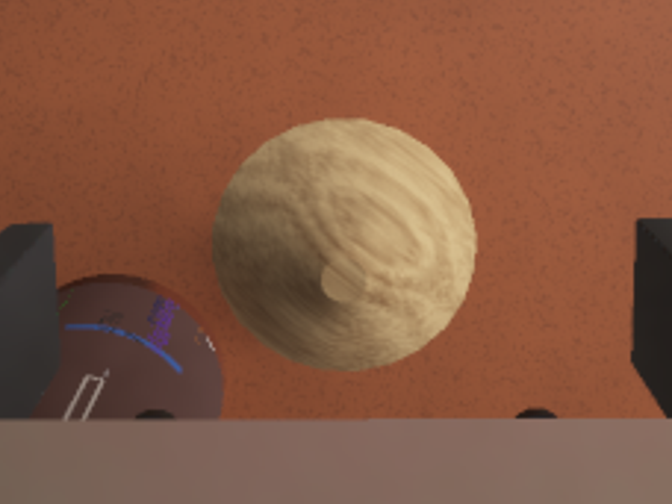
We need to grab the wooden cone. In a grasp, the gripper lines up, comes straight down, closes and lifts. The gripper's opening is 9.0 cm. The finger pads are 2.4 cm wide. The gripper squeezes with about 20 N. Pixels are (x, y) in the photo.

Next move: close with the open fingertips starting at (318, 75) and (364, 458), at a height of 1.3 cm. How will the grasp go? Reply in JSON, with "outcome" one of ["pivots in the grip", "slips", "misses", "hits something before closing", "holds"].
{"outcome": "slips"}
